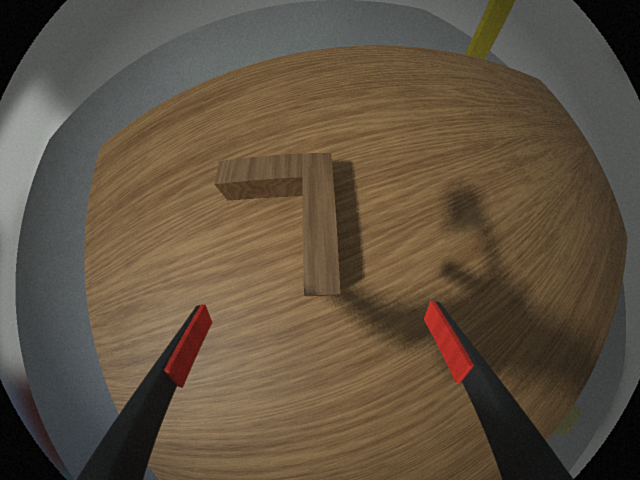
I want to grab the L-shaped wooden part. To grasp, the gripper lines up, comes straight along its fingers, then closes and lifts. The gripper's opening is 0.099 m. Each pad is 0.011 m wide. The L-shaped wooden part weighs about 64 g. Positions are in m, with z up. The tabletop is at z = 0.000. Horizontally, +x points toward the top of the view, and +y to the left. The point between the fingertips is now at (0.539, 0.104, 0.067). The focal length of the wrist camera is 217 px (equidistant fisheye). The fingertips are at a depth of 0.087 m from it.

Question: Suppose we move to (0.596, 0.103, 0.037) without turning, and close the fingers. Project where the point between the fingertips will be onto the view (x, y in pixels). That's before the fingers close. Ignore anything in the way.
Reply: (319, 217)

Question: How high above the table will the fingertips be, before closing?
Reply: 0.037 m

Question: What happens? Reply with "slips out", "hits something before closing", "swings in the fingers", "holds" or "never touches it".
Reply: never touches it

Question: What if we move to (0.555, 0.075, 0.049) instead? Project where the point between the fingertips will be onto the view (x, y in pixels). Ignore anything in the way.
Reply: (373, 281)

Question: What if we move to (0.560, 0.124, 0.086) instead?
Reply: (261, 259)

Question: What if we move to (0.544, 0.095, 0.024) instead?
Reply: (332, 304)

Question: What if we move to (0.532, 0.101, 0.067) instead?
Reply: (324, 332)
